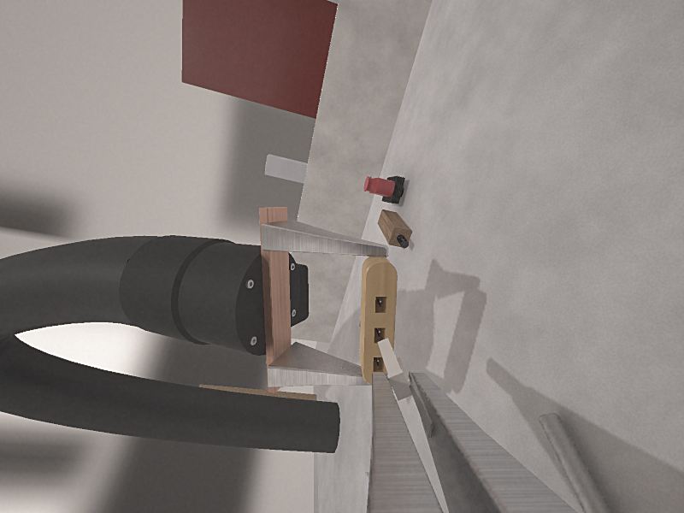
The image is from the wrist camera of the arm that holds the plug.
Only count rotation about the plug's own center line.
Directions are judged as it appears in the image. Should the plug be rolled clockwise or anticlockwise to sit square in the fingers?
clockwise
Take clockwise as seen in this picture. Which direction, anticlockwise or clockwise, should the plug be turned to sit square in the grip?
clockwise
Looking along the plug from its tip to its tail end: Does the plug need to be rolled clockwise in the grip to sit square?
no
